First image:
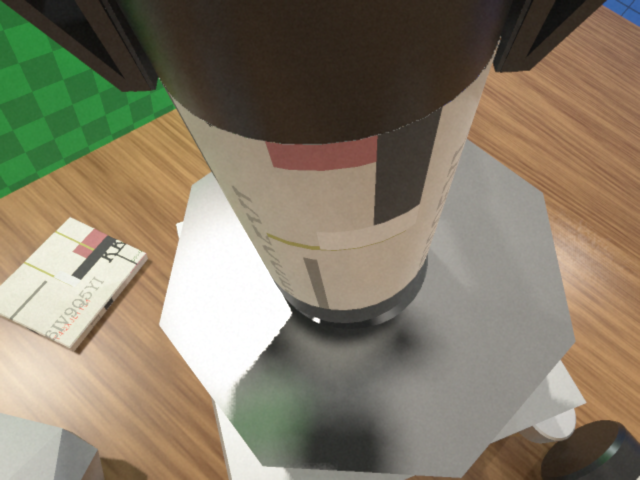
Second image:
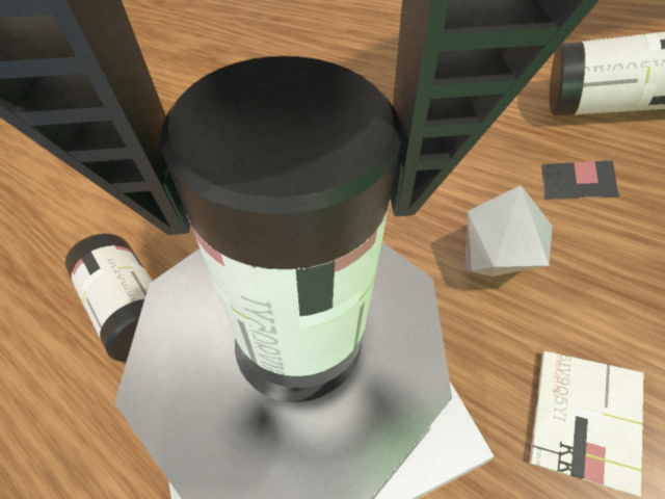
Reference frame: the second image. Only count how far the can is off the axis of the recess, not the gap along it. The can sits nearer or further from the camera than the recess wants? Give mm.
Further, 1.1 mm.

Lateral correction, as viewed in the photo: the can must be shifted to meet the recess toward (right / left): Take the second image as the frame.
Left

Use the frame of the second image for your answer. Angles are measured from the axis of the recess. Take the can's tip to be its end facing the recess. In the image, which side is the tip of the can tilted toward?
Left
